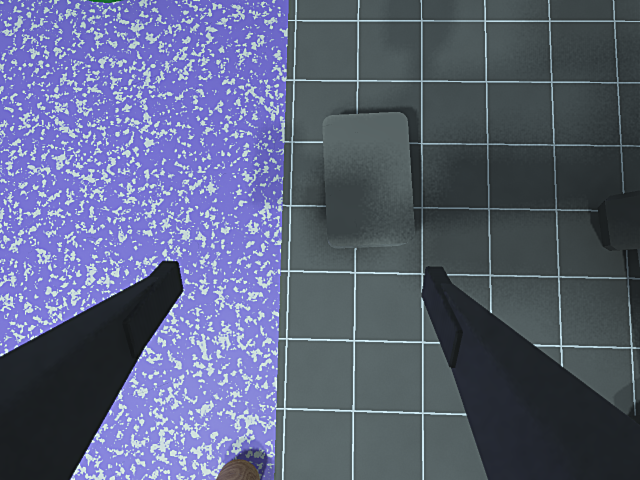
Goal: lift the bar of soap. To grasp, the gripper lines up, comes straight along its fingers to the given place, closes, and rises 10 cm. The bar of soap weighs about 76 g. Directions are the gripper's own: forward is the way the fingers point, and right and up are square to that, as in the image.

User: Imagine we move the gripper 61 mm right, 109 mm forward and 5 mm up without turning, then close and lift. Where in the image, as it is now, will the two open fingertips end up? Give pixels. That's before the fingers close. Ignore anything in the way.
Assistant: (342, 182) and (483, 184)

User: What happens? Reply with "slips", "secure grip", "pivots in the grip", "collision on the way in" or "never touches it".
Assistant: collision on the way in

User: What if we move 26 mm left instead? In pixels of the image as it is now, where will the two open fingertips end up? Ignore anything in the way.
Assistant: (111, 274) and (350, 279)

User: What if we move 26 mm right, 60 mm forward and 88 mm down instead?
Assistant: (282, 350) and (425, 354)
